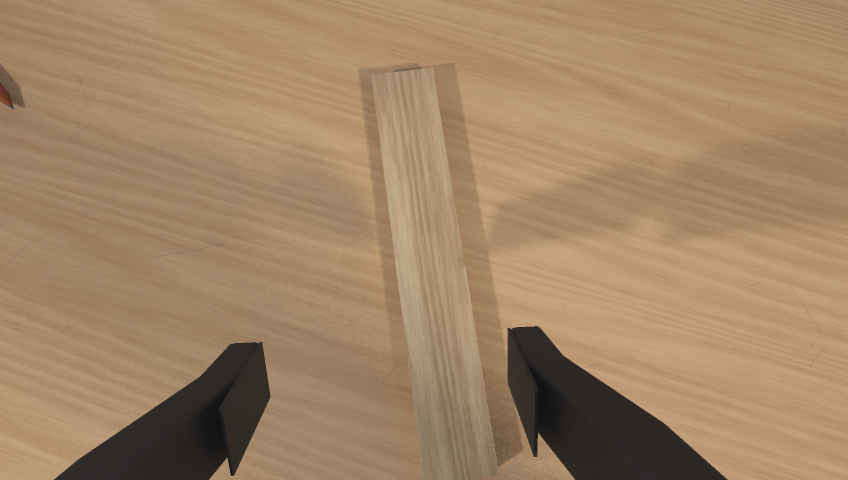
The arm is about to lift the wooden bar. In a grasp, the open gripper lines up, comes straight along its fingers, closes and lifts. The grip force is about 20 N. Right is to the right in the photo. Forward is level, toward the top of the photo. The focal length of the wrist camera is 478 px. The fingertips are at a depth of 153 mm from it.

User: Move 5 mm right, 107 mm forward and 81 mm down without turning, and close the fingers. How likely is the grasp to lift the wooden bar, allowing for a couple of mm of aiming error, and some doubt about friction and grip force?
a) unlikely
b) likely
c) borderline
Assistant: b

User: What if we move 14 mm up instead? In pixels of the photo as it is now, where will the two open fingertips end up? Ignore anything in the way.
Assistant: (251, 370) and (515, 355)

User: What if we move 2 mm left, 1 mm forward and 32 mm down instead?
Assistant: (287, 364) and (487, 353)
